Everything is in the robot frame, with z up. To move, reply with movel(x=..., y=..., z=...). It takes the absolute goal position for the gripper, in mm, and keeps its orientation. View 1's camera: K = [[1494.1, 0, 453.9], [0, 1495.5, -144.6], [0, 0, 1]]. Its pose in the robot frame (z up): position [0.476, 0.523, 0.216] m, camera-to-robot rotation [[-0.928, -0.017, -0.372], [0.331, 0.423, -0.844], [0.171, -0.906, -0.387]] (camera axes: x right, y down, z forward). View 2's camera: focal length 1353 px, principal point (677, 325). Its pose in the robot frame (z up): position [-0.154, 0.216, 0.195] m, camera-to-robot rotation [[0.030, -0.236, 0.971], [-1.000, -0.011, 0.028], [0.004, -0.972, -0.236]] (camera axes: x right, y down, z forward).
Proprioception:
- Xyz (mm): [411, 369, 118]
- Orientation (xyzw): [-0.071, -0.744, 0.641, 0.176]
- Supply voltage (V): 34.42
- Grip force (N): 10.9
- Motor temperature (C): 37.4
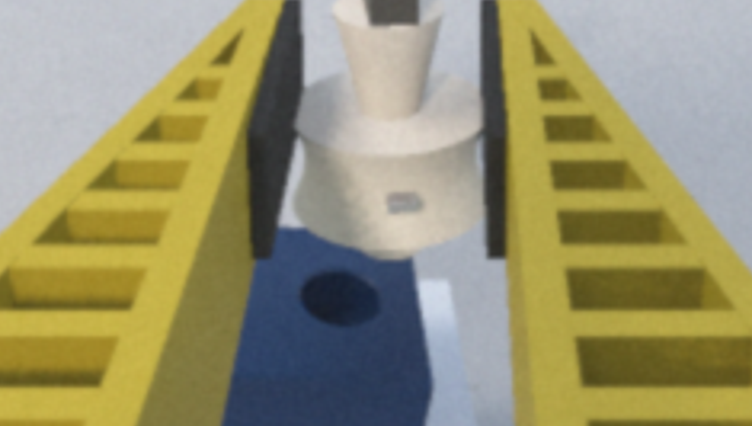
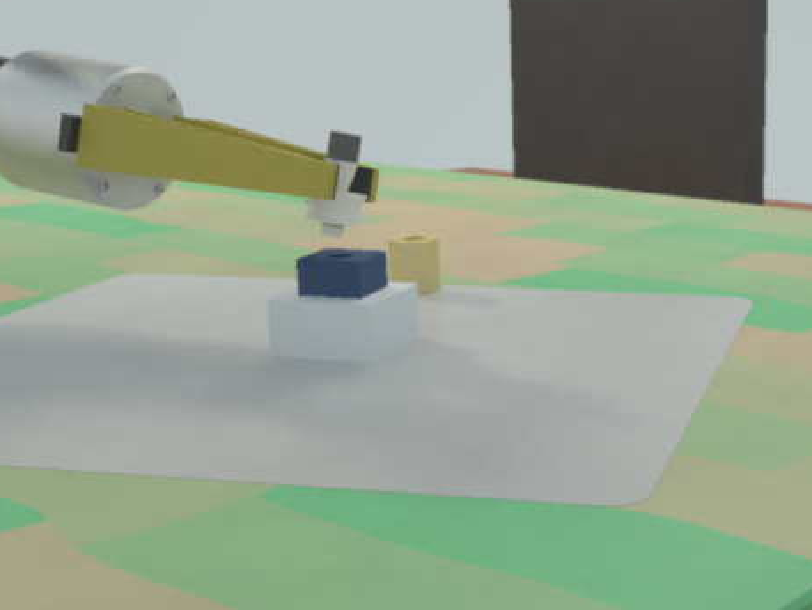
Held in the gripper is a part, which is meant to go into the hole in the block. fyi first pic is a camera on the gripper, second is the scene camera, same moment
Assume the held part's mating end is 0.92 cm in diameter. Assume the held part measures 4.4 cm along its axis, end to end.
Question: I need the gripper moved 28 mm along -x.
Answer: movel(x=383, y=369, z=118)
